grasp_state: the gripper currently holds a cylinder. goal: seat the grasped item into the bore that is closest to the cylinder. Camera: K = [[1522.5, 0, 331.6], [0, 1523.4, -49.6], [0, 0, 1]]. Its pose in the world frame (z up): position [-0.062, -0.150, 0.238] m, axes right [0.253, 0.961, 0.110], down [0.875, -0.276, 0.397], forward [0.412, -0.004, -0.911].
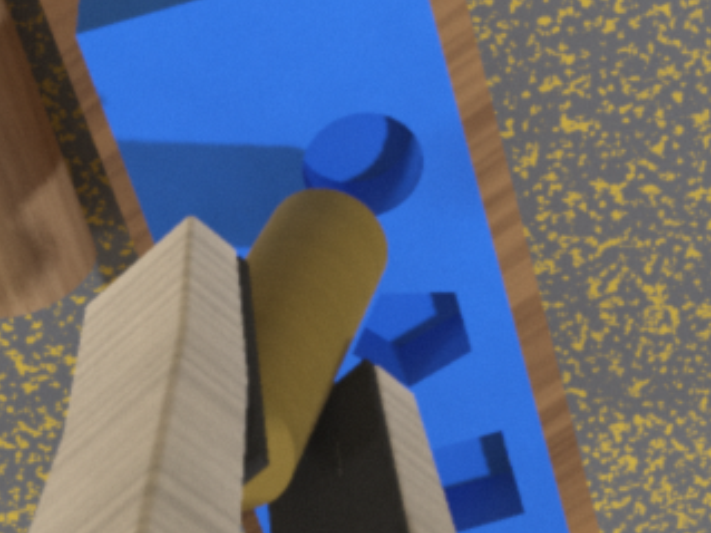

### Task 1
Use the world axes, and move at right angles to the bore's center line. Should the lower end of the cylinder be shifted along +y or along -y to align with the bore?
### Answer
+y

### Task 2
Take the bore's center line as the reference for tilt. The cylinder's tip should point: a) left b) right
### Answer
a

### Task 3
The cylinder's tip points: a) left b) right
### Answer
b

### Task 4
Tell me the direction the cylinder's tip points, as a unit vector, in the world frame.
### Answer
[0.17, 0.33, -0.93]

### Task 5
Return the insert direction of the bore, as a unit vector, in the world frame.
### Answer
[0.00, 0.00, -1.00]

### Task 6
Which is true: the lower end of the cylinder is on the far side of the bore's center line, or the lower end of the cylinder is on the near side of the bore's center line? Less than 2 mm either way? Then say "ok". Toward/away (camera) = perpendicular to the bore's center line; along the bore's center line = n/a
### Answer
far side

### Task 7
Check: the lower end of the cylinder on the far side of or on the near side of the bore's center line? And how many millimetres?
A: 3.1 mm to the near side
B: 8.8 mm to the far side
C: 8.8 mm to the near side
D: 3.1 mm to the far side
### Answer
D

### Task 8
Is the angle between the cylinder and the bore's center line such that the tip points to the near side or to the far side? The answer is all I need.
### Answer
far side

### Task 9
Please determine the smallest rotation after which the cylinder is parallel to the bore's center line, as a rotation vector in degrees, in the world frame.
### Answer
[-19, 10, 0]

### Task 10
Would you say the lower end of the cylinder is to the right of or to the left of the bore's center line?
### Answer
left

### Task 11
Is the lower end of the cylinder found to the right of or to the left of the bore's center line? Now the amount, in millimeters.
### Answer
7.1 mm left
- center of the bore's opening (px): (363, 166)
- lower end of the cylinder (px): (327, 244)
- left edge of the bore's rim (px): (303, 179)
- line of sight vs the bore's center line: 32°
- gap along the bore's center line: 12.2 mm
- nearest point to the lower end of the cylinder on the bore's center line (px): (374, 214)
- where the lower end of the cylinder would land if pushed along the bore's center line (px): (318, 195)
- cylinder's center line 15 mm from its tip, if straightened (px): (340, 313)
